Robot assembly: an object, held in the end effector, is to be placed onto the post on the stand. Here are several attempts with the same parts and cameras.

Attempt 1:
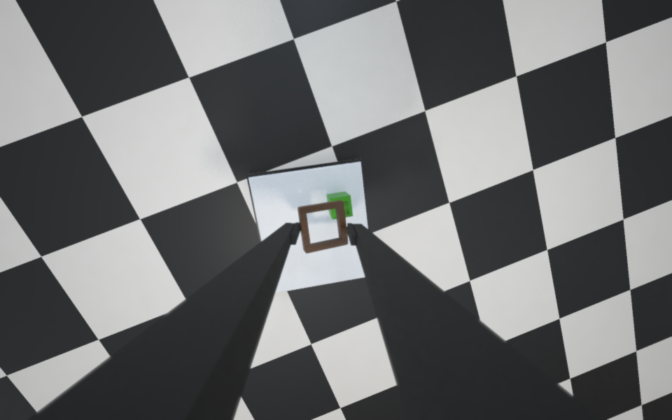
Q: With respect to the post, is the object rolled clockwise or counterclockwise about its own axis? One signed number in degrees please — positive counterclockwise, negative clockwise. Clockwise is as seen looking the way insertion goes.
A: -2
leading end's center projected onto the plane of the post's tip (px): (321, 223)
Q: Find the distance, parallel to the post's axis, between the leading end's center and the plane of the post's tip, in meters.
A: Unclear from nearly end-on: about 0.0000 to 0.0080 m. A look from the side would settle it.

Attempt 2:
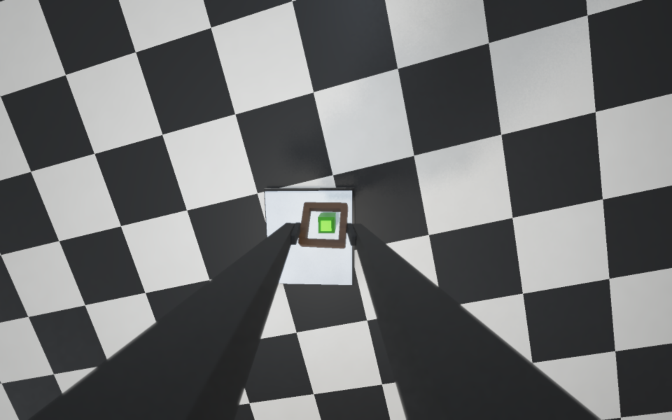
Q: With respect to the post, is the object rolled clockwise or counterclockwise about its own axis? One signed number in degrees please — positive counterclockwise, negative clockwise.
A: -2
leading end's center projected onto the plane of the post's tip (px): (330, 213)
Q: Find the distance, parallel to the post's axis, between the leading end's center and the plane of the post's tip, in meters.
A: Unclear from nearly end-on: about 0.0250 to 0.0410 m. A look from the side would settle it.

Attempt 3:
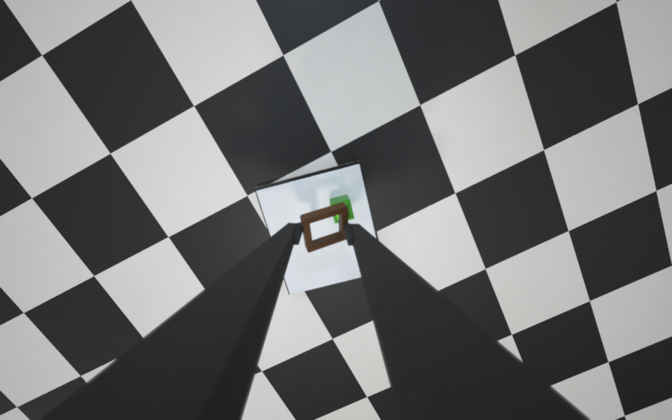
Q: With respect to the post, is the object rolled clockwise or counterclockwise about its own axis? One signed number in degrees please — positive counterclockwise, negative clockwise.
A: -6
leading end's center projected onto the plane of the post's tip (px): (323, 219)
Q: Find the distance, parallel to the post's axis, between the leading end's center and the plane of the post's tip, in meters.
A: Unclear from nearly end-on: about 0.0020 to 0.0150 m. A look from the side would settle it.

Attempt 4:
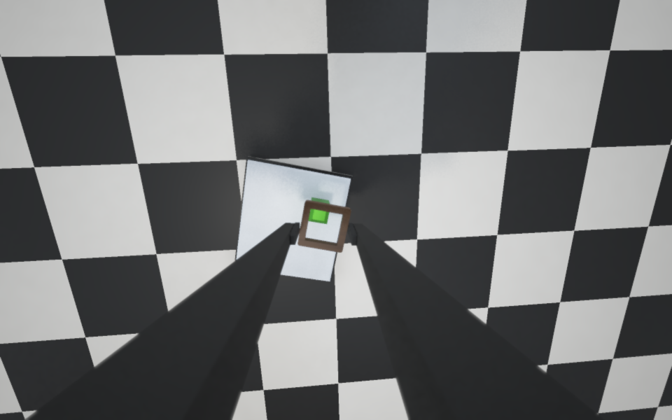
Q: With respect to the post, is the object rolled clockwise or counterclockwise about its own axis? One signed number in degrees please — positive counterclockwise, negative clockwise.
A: 0
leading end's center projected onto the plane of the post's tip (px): (322, 216)
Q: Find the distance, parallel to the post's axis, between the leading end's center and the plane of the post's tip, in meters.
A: Unclear from nearly end-on: about 0.0070 to 0.0210 m. A look from the side would settle it.

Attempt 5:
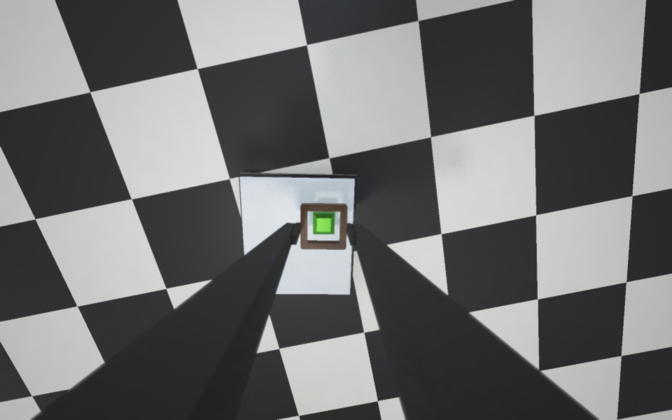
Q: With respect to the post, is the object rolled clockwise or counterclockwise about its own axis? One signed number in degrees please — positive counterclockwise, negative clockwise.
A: 0
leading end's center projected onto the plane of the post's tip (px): (323, 225)
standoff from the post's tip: 0.0001 m

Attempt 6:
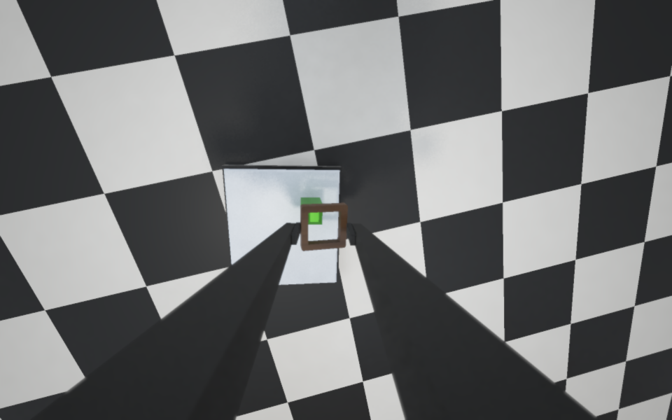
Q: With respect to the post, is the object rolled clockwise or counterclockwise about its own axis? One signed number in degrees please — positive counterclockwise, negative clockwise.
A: 0
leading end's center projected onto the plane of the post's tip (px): (321, 222)
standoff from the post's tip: 0.0046 m

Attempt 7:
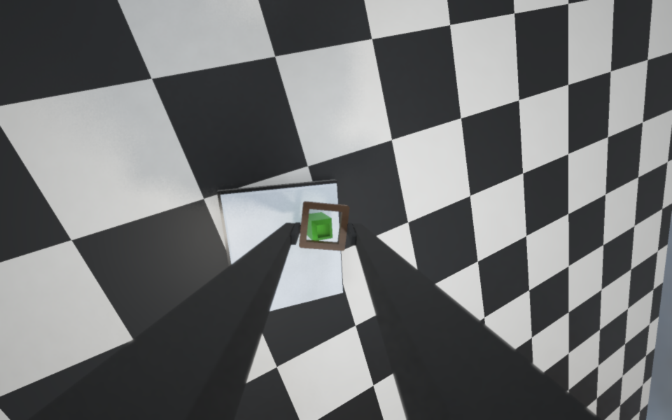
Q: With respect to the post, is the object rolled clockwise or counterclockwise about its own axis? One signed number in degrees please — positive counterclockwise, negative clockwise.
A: -11
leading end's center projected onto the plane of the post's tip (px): (321, 223)
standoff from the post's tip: 0.0034 m
